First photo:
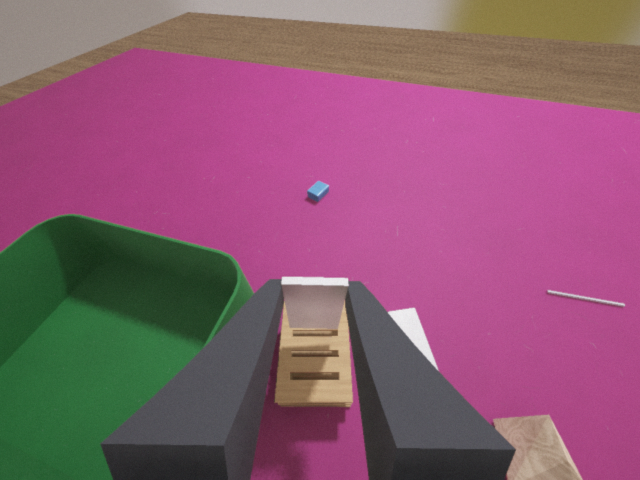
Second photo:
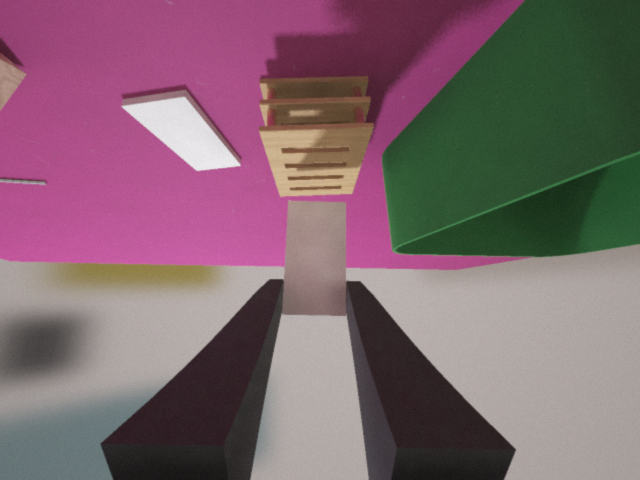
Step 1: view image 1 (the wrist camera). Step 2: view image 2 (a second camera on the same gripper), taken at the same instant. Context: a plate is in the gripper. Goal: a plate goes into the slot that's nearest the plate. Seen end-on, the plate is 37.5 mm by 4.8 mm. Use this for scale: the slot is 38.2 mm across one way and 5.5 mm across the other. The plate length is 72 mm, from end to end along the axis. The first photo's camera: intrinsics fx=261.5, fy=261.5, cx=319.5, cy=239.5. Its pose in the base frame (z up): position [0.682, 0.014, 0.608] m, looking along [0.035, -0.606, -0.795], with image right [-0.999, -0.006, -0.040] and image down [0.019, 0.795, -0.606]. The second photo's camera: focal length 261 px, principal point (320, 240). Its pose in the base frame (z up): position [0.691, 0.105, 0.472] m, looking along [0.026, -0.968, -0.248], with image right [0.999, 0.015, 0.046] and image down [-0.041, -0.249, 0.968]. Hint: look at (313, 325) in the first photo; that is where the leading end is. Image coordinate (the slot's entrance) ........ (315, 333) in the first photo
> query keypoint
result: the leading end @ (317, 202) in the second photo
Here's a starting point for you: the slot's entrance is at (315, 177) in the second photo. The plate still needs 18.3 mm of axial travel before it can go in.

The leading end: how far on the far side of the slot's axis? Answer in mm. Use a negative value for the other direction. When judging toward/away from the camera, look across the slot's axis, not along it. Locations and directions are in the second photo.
0
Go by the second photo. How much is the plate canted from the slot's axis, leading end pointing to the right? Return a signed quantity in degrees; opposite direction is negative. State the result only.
4
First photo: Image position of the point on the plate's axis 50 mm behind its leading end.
(314, 297)
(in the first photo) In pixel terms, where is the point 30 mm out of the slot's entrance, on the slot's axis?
(312, 320)
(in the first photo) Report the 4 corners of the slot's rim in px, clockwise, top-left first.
(292, 329), (337, 329), (338, 336), (292, 336)
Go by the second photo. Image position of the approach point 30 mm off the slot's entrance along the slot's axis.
(317, 219)
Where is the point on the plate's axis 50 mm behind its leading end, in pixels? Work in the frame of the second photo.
(315, 278)
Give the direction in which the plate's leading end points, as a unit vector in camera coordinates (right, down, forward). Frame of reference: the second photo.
[0.02, -0.97, 0.24]
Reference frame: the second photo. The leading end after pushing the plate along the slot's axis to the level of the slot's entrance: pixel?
(315, 177)
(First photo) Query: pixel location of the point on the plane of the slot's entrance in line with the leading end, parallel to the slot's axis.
(315, 333)
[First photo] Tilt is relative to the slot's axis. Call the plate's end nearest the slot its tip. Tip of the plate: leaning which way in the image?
Left
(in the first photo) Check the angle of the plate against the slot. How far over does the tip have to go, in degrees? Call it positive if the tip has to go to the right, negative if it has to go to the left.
+4°
